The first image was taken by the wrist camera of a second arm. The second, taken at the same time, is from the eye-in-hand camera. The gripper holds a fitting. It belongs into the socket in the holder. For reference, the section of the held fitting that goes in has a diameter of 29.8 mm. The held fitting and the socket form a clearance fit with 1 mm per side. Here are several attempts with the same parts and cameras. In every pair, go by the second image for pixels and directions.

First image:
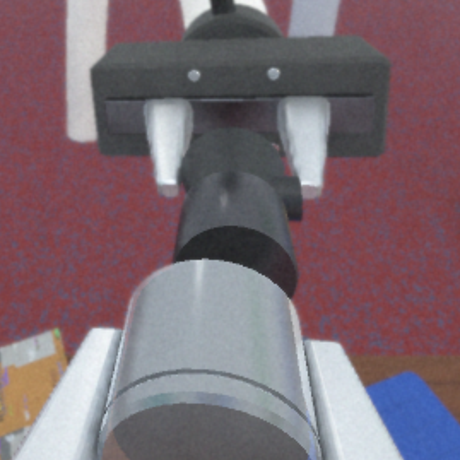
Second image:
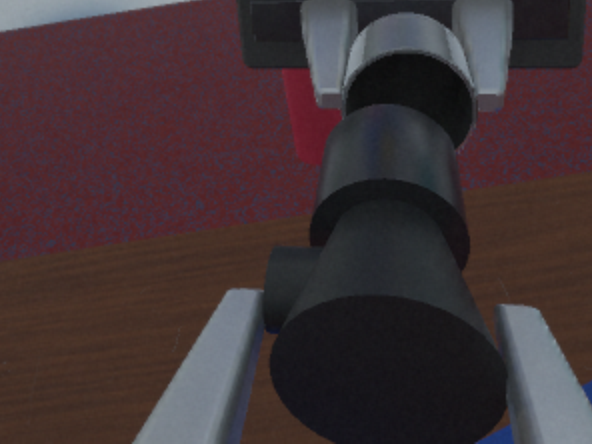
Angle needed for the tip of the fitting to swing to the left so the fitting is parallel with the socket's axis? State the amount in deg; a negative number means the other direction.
0

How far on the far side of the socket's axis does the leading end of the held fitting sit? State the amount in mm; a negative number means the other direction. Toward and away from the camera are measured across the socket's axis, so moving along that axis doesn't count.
3.1

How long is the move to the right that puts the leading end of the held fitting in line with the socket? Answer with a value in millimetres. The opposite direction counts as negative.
4.6
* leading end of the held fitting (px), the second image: [389, 157]
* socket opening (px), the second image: [408, 111]

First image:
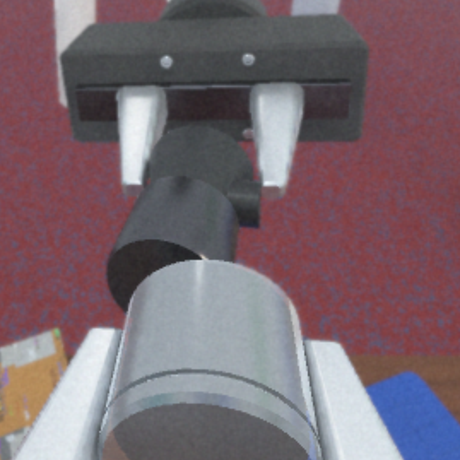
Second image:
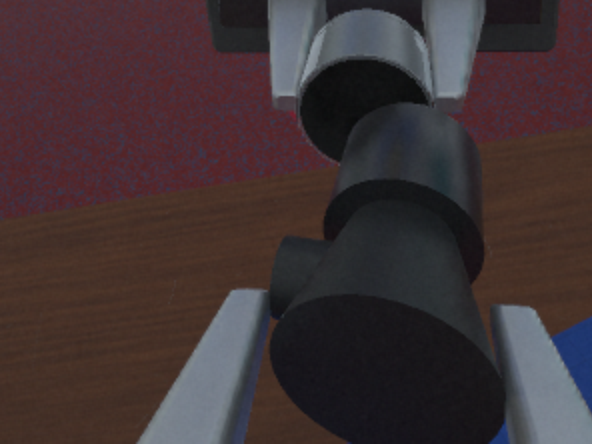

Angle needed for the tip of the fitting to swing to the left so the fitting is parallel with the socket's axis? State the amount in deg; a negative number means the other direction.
7

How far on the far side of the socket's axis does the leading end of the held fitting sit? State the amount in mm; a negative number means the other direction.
2.4

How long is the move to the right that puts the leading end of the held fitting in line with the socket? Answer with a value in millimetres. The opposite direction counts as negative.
-11.4
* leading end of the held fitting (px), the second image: [412, 156]
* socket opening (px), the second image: [364, 115]

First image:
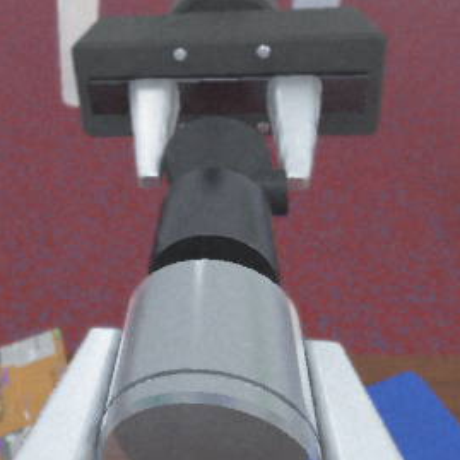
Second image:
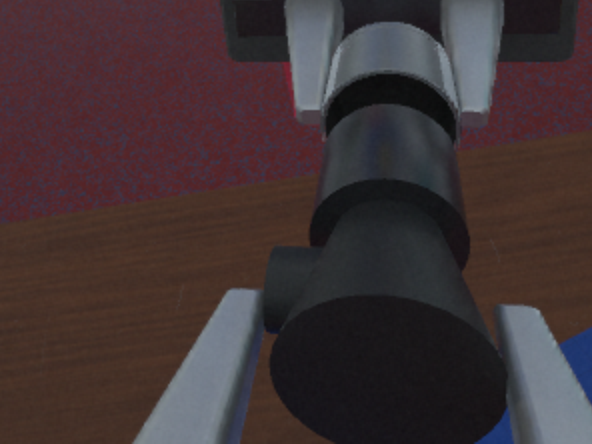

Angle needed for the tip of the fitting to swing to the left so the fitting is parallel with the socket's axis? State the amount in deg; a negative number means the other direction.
0

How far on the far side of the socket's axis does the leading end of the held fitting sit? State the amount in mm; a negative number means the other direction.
0.0

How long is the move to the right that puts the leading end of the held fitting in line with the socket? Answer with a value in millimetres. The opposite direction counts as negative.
0.0
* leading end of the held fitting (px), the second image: [389, 157]
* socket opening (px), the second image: [389, 130]
